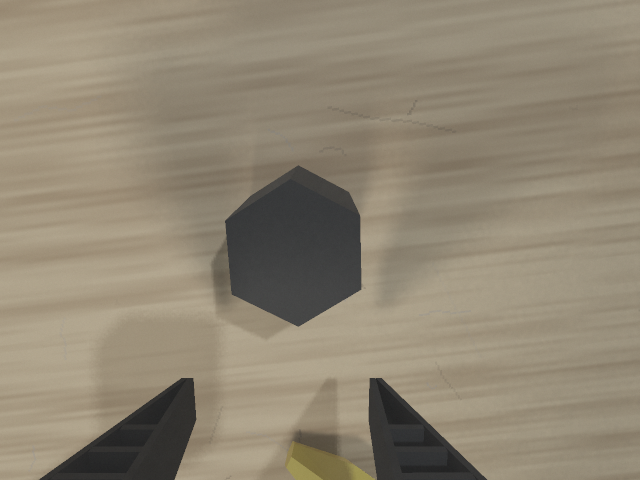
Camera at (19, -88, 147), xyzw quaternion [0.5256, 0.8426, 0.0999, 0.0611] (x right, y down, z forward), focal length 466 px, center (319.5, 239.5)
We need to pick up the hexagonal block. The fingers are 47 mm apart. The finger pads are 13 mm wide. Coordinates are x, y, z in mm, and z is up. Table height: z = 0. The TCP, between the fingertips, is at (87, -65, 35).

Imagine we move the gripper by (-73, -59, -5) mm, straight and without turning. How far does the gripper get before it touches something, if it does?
About 25 mm

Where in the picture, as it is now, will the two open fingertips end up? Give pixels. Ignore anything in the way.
(87, 37) and (286, 38)

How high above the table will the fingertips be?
29 mm
